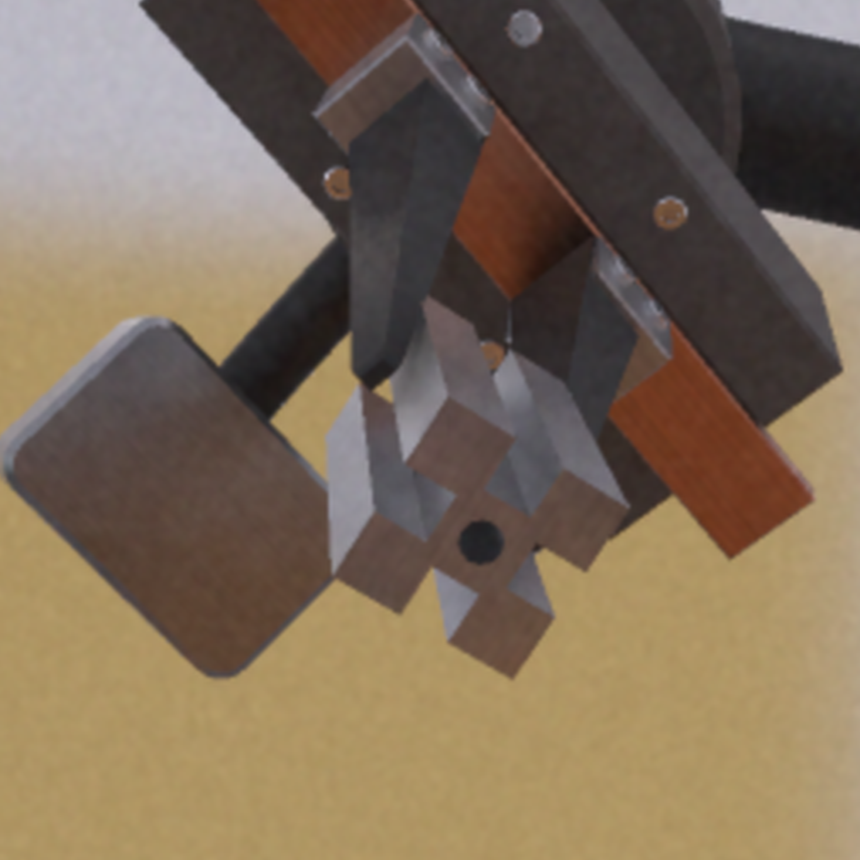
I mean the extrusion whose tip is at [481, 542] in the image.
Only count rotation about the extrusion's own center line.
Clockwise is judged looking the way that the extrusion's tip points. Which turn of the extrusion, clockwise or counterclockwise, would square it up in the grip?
counterclockwise

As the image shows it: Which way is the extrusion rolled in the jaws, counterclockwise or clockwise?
counterclockwise

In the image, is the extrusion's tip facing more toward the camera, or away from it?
toward

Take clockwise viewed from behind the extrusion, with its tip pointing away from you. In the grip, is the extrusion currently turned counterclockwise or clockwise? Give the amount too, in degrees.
17° clockwise
